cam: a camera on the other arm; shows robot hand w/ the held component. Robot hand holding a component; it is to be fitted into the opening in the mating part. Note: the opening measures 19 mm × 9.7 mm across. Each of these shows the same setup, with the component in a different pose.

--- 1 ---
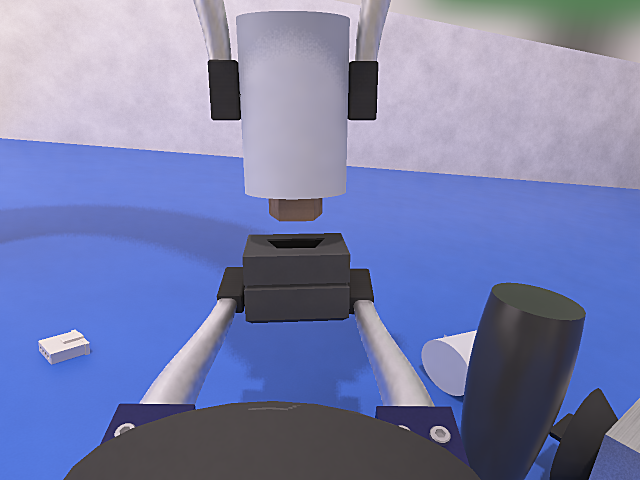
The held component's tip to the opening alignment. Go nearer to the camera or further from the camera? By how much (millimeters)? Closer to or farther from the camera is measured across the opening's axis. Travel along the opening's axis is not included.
Further, 0.1 mm
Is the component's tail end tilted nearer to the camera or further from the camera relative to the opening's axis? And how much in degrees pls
Further, 0.1°
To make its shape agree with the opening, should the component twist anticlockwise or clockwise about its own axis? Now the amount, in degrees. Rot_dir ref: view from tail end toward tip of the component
0.0°
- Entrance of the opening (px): (295, 243)
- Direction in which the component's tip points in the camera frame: [0.00, 0.96, 0.29]
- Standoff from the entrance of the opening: 8.7 mm

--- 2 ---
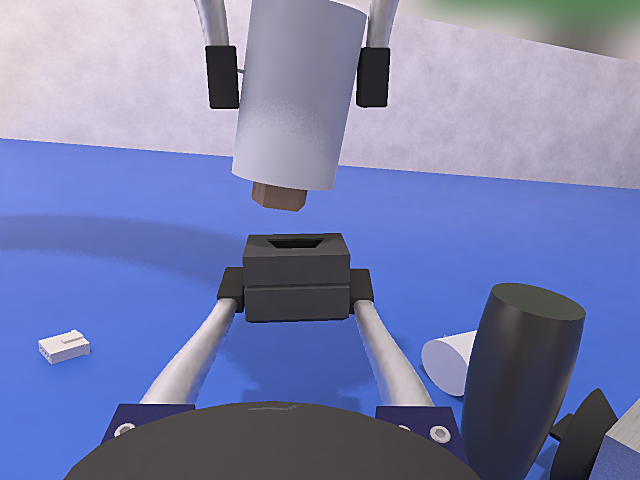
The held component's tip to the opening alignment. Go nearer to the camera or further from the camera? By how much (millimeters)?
Further, 1.0 mm
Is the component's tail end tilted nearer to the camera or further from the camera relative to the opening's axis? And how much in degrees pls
Nearer, 1.1°
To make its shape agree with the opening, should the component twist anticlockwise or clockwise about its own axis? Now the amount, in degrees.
Clockwise, 5.3°
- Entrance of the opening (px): (295, 243)
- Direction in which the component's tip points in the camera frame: [-0.18, 0.94, 0.29]
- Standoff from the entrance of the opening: 13.0 mm

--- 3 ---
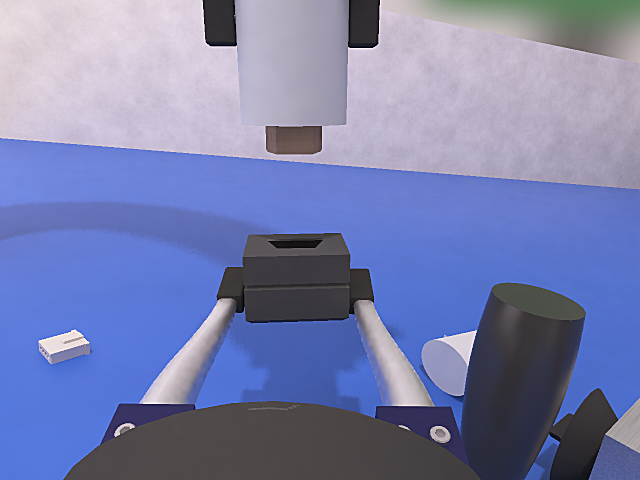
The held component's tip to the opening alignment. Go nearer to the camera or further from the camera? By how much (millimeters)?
0.0 mm
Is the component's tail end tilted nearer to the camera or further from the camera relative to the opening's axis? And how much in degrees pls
0.0°
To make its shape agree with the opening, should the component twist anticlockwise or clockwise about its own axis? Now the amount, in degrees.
0.0°
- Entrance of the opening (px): (295, 243)
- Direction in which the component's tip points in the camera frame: [0.00, 0.96, 0.29]
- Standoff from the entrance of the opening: 29.9 mm

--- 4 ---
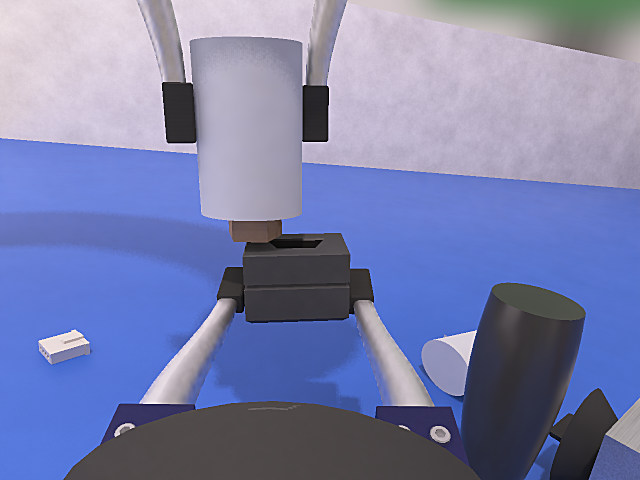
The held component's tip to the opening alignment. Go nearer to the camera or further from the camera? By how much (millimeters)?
Further, 0.2 mm
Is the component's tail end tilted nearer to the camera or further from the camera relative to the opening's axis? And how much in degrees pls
Further, 0.9°
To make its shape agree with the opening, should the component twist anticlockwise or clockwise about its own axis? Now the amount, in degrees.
Anticlockwise, 7.6°
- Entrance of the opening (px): (295, 243)
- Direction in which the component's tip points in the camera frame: [-0.01, 0.96, 0.27]
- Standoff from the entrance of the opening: 2.1 mm

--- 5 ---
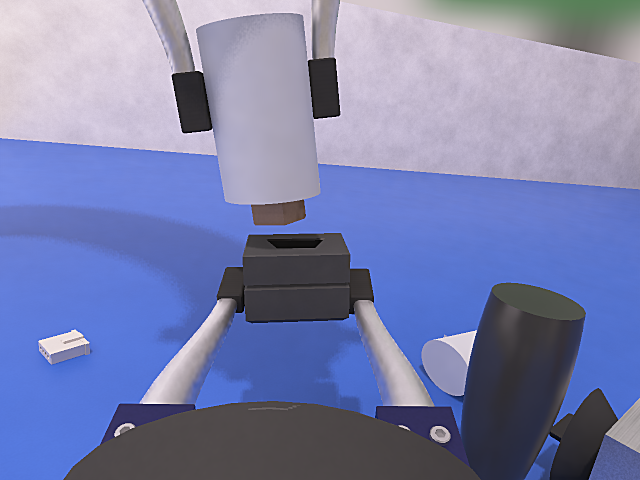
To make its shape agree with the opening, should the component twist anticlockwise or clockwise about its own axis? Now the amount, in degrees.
Anticlockwise, 26.8°
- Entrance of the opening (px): (295, 243)
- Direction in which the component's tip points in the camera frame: [0.10, 0.95, 0.29]
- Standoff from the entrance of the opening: 7.5 mm

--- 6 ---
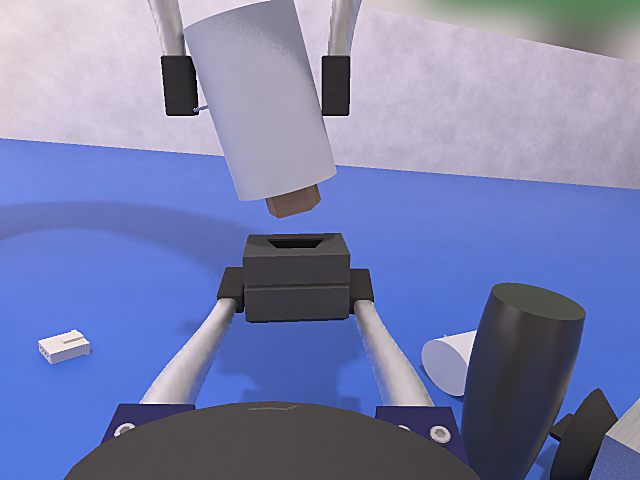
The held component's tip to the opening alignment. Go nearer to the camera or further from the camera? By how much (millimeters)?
Nearer, 0.1 mm
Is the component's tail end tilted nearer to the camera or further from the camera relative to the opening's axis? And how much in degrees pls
Nearer, 0.7°
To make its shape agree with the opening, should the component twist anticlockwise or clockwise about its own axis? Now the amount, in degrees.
Anticlockwise, 2.7°
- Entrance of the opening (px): (295, 243)
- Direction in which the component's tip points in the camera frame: [0.26, 0.92, 0.31]
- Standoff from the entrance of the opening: 11.1 mm

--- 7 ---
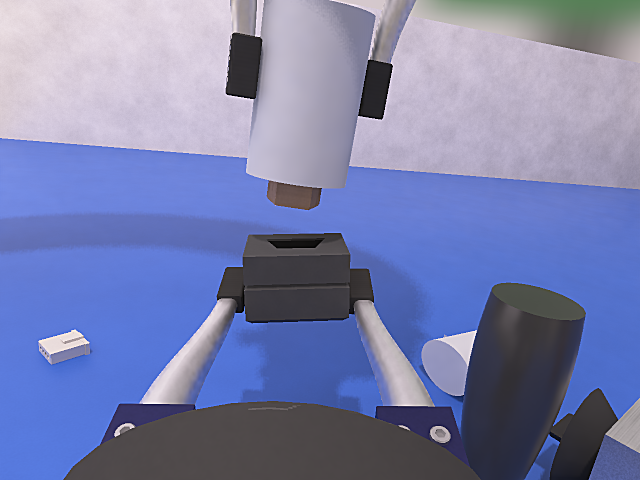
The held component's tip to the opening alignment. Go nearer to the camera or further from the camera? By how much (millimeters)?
Nearer, 1.9 mm
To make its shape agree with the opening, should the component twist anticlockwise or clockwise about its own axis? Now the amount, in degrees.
Anticlockwise, 2.9°
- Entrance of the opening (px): (295, 243)
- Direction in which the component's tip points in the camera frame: [-0.15, 0.95, 0.28]
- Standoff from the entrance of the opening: 12.7 mm

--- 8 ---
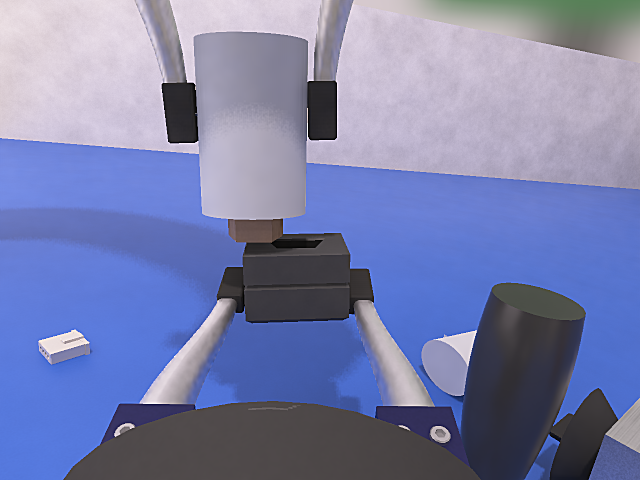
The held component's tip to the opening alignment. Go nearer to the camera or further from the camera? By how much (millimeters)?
Further, 3.4 mm
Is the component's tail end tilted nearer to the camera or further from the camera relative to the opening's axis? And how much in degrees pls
Further, 3.0°
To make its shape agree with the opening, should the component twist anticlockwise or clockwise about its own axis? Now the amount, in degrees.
Anticlockwise, 0.6°
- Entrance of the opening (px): (295, 243)
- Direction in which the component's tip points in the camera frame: [-0.02, 0.97, 0.24]
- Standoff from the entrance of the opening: 2.8 mm
